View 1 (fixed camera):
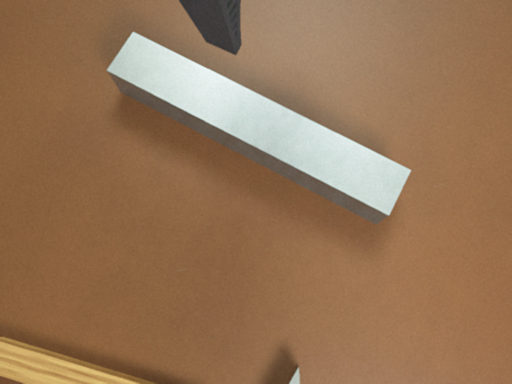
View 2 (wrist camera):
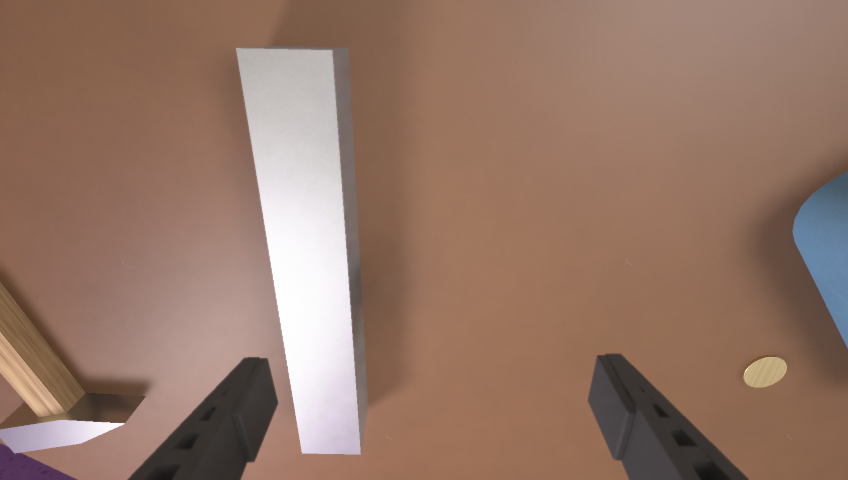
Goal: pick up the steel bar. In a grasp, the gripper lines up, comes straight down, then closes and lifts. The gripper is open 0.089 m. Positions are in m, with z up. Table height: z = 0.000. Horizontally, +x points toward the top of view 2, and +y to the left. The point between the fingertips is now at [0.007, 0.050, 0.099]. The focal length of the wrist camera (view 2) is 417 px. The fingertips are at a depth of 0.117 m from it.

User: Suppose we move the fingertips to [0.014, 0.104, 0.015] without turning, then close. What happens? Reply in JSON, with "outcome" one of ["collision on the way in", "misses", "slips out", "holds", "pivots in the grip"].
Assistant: {"outcome": "pivots in the grip"}

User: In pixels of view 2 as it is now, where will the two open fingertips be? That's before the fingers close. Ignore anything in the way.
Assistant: [214, 230] and [410, 227]

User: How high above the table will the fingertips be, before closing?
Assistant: 0.015 m
